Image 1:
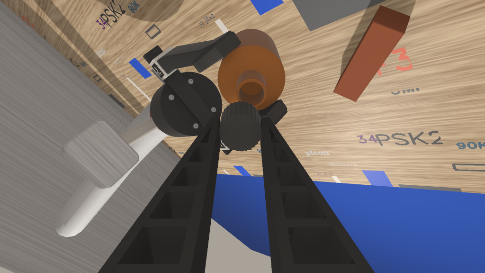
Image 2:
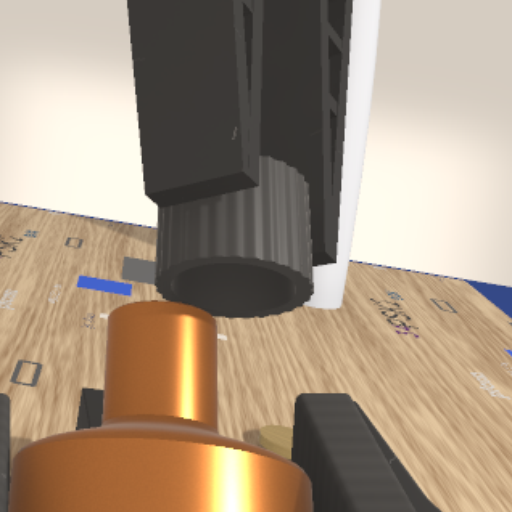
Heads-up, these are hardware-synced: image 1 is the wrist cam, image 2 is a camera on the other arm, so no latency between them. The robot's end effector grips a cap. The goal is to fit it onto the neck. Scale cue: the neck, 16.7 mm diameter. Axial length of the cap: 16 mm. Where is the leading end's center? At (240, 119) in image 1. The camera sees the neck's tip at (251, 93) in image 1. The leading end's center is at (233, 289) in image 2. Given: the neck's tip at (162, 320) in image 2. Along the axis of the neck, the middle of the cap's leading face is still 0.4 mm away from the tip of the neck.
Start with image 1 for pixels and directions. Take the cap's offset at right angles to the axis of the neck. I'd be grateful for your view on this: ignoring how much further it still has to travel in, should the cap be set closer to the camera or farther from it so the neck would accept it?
closer
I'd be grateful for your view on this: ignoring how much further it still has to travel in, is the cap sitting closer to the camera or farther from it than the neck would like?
farther
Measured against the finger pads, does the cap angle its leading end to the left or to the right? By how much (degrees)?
0°
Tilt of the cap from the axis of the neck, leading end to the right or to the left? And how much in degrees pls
1° left
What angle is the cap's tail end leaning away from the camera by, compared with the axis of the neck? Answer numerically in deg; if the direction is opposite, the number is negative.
0
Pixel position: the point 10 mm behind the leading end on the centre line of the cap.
(240, 127)
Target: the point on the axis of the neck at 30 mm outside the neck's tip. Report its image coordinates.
(251, 118)
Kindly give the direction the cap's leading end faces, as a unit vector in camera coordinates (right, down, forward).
[0.00, -0.51, 0.86]
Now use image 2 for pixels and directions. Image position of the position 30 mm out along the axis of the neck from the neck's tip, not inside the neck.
(165, 151)
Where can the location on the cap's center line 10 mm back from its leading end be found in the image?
(232, 225)
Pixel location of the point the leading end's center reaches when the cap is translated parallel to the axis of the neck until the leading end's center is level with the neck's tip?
(233, 291)
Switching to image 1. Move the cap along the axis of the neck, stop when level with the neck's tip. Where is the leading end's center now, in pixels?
(240, 119)
